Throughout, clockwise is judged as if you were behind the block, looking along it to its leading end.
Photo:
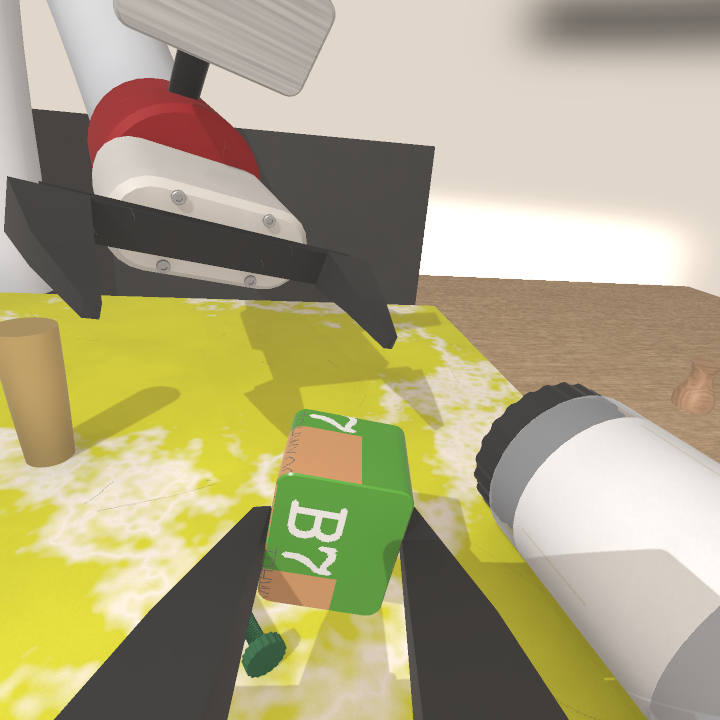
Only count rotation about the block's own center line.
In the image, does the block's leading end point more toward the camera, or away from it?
away
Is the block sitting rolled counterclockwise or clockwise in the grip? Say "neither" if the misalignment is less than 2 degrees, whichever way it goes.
clockwise
